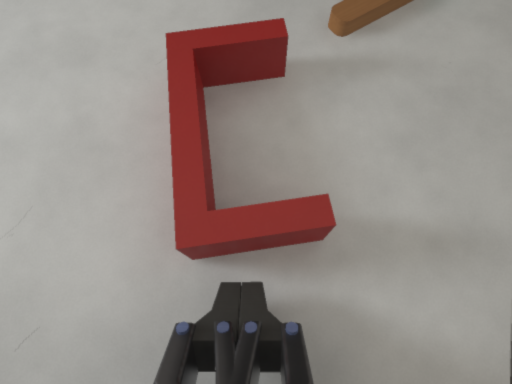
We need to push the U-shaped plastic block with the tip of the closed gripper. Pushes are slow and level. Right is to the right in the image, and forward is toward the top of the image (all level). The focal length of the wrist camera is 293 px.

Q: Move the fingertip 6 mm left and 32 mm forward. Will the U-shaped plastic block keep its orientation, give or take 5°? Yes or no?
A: Yes

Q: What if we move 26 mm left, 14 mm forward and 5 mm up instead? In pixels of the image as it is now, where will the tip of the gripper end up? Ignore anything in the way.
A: [187, 264]

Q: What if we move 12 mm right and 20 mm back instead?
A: [269, 344]
